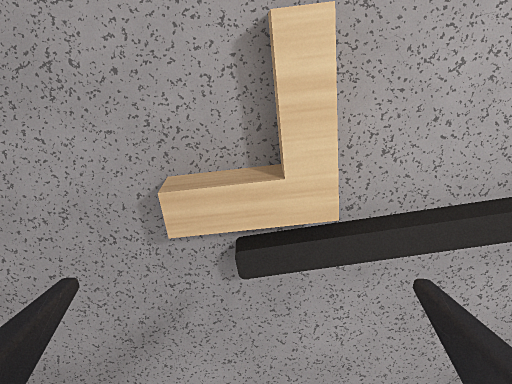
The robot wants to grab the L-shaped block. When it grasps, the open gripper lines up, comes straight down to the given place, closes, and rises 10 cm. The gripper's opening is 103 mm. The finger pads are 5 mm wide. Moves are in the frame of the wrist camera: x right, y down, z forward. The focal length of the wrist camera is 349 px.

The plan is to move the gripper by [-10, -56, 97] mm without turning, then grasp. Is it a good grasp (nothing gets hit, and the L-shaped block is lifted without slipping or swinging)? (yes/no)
no

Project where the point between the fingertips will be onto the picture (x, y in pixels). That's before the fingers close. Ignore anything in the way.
[234, 145]
